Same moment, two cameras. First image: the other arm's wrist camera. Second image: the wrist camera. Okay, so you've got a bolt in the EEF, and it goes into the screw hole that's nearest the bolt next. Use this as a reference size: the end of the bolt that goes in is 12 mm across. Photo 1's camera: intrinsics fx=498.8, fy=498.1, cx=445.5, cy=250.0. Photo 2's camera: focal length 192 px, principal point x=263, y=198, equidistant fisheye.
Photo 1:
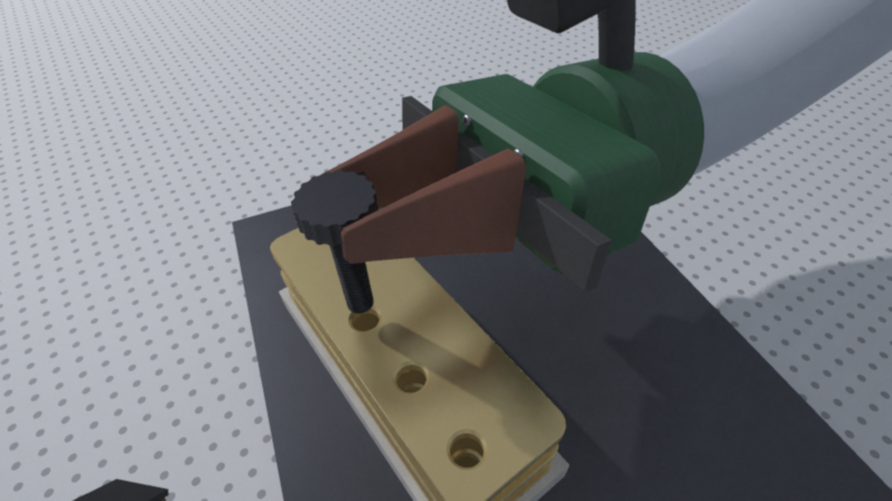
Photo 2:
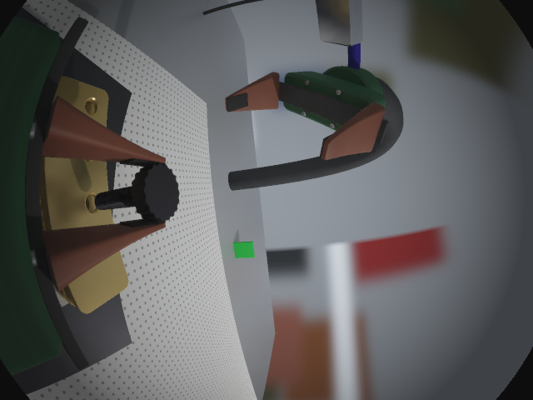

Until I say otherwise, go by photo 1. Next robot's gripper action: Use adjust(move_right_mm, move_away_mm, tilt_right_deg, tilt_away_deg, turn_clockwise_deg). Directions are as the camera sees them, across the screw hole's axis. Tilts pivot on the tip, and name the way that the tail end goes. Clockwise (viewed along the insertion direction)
adjust(0.2, 0.1, 0, 0, 0)
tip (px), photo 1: x=360, y=303
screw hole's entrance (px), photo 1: x=365, y=318
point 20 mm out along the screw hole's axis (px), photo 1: x=358, y=291
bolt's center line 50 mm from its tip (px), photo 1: x=339, y=220
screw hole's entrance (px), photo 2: x=93, y=202
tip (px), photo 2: x=100, y=201
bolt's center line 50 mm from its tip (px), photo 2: x=148, y=194
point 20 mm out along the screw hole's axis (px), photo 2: x=106, y=200
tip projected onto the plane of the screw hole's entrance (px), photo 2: x=93, y=202
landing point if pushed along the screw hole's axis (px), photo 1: x=364, y=318
